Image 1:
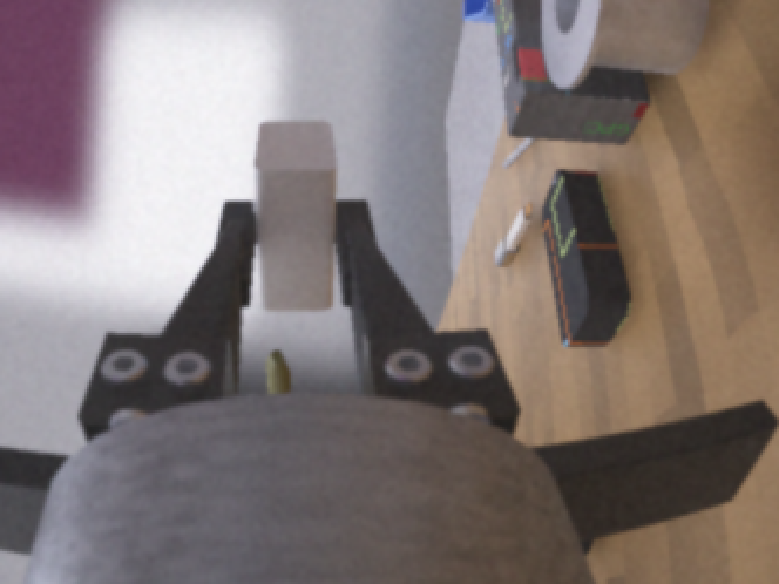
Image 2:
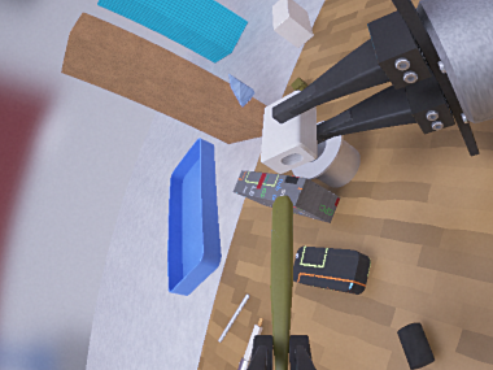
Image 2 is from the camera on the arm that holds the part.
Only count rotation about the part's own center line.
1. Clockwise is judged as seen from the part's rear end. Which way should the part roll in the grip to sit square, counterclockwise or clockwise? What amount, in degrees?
24° clockwise
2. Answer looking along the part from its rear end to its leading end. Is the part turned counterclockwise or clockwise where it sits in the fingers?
Counterclockwise
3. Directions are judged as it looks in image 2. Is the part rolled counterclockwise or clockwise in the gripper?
Counterclockwise
